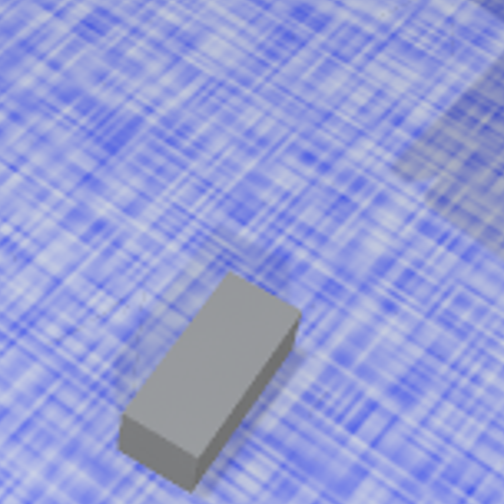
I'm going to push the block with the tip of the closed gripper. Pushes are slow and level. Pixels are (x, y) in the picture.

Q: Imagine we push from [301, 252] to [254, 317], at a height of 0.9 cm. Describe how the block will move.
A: It slides along with almost no turn.

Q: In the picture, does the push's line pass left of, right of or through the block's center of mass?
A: Through it

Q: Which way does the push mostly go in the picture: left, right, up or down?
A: down
